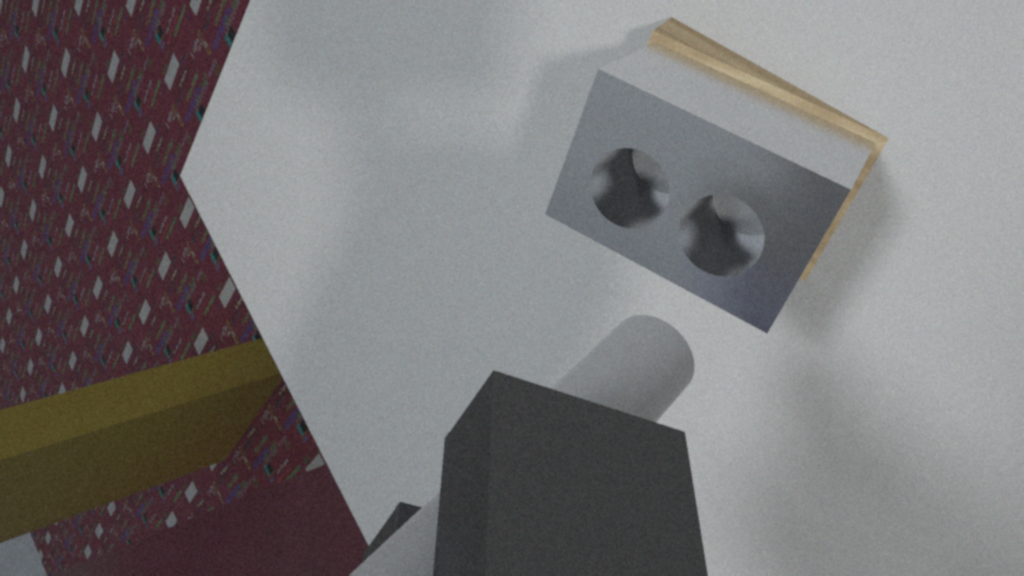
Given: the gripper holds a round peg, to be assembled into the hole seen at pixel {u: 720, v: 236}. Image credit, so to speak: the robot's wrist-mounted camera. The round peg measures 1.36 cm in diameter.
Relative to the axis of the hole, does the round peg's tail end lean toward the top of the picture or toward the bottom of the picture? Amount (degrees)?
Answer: 5° down

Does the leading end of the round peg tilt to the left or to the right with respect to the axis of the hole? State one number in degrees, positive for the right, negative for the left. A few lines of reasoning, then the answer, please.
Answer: Leading end at [652, 355]
10 mm back along its center line: [619, 389]
If it were straight, that would be at [628, 386]
The difference has a component of 8.9 px to the left
At about 6.93 px/mm, that's 8.9 / 6.93 = 1.3 mm
Its tail end leans asin(1.3 / 10) = 7° that way, so its leading end points to the right
Final answer: 7

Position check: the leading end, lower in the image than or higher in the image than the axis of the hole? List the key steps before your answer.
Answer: Leading end at [652, 355], hole at [720, 236]
Gap along the axis ≈ 34.8 mm
Pushed straight in, it lands at [716, 271]
Its miss has a component of 35.8 px toward the bottom of the picture
Scale that way ≈ 5.17 px/mm
Offset = 35.8 / 5.17 = 6.9 mm
Final answer: lower

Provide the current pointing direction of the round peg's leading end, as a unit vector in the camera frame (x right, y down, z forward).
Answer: [0.57, -0.42, 0.70]

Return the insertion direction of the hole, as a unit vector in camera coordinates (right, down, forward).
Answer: [0.46, -0.37, 0.80]
